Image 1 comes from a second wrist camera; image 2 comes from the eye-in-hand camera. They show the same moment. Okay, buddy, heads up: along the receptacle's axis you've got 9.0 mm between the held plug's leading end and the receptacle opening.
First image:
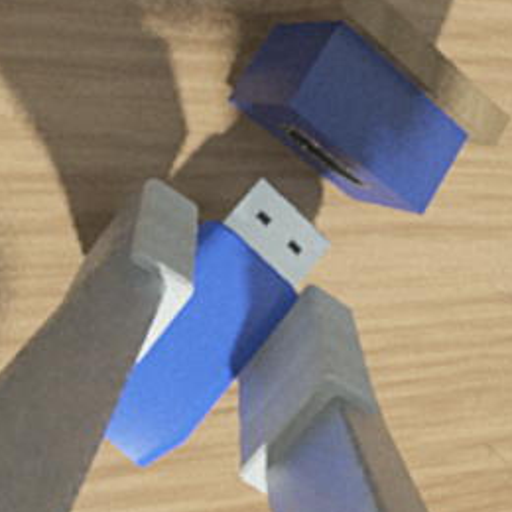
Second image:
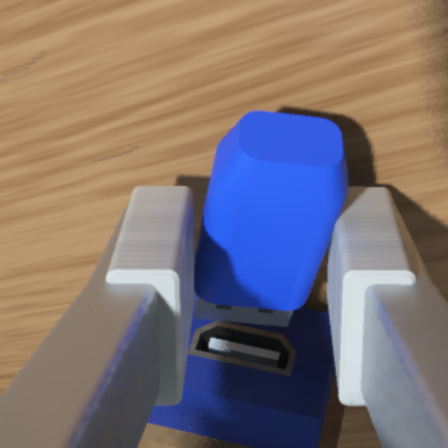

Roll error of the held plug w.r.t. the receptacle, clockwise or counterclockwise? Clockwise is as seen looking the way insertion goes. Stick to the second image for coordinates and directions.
counterclockwise
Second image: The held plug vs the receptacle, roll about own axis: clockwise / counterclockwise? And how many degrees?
counterclockwise, 14°
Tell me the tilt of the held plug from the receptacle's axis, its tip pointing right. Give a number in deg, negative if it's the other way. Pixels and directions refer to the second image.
-9
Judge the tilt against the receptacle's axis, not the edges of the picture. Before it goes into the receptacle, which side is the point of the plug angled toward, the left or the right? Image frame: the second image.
It's angled toward the left.
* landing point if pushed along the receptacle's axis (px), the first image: (324, 158)
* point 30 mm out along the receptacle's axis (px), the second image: (242, 226)
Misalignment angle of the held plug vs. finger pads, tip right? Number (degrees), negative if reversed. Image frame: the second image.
-9
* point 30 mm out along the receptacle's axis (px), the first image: (214, 335)
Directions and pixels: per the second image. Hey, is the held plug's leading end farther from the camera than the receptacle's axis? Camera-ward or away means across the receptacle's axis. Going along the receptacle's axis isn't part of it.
yes
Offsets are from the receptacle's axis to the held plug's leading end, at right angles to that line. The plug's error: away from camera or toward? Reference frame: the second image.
Away from the camera.
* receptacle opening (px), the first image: (323, 156)
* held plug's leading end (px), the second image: (240, 310)
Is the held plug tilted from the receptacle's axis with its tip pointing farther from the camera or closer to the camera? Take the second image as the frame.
farther
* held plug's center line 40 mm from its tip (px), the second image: (291, 139)
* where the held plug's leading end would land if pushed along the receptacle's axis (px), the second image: (241, 342)
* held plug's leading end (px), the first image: (292, 210)
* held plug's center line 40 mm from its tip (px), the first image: (106, 433)
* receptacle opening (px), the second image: (244, 346)
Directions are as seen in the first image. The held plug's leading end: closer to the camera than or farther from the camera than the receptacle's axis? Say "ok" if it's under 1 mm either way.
ok
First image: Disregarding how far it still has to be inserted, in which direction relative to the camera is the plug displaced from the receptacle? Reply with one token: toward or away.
away
